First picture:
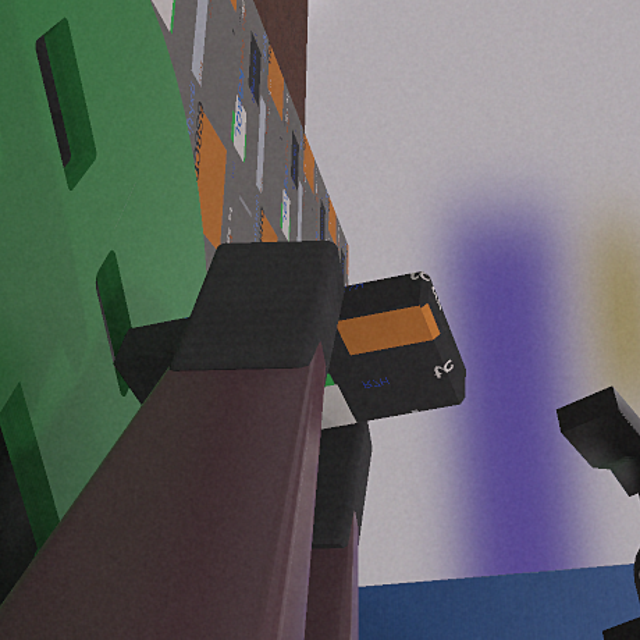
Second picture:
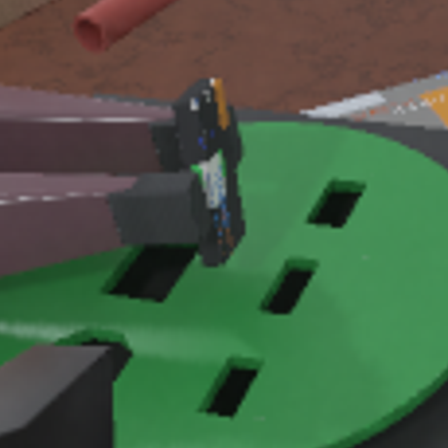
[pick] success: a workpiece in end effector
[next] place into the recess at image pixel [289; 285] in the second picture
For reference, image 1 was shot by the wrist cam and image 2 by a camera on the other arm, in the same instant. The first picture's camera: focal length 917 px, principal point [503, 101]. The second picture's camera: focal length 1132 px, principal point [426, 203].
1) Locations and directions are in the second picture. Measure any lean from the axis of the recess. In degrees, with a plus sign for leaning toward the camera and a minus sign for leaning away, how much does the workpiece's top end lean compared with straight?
-13°

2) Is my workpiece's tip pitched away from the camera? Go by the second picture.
No.

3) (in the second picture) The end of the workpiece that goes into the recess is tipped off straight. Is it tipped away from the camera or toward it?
toward

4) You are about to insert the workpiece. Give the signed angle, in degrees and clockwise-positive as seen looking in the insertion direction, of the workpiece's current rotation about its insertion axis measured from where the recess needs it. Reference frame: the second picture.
-9°

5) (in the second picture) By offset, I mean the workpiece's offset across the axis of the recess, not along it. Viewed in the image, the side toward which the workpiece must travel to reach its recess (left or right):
Right

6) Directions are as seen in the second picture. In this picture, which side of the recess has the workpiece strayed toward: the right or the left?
It has strayed toward the left.

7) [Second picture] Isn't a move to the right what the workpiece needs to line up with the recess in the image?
Yes

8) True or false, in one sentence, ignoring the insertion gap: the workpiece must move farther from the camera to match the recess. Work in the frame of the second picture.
False, it must not move farther from the camera.
